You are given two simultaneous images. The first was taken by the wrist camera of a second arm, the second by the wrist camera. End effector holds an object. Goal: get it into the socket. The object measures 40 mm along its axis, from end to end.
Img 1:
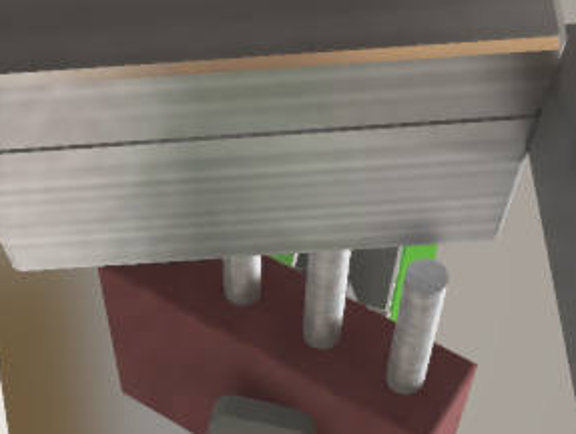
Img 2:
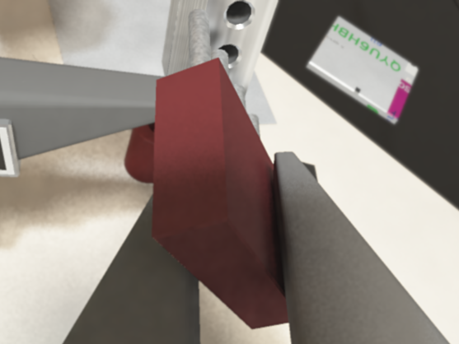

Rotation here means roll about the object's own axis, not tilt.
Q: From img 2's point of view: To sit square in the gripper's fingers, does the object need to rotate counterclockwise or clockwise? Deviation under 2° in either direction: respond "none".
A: clockwise

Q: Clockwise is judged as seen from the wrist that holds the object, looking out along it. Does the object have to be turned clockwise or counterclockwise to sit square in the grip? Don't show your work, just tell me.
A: clockwise

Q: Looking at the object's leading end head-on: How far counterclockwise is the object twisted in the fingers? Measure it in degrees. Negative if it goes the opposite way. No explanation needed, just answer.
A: -19

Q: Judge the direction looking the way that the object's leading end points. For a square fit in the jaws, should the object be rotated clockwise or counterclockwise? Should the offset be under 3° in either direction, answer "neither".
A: clockwise
